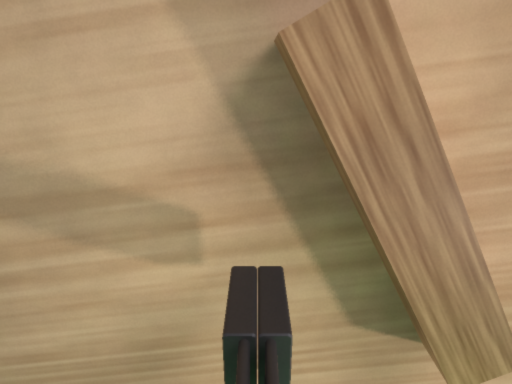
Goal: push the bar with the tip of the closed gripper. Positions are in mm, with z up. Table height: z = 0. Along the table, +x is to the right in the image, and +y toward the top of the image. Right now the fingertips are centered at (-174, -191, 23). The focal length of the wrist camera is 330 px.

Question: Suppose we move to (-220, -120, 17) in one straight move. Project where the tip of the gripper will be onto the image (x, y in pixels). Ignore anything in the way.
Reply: (119, 102)

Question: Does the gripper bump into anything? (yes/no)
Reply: no

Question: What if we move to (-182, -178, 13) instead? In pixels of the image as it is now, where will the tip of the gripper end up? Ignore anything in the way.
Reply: (236, 249)

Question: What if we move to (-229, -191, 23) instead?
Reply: (114, 292)

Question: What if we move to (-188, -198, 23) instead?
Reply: (221, 307)

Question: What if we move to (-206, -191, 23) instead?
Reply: (173, 293)

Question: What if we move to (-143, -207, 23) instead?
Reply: (333, 324)
